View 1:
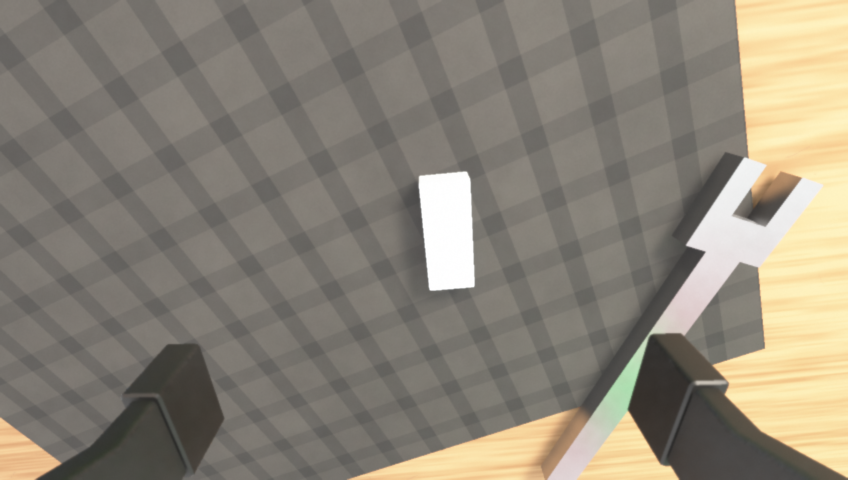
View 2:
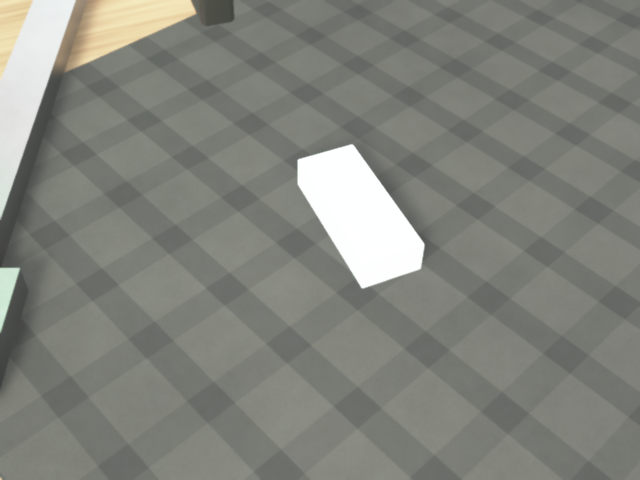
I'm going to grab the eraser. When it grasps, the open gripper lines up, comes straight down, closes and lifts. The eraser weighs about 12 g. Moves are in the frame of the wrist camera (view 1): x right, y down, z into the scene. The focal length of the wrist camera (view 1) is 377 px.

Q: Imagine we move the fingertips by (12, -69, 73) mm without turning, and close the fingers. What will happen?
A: It's held firmly, and lifts cleanly.
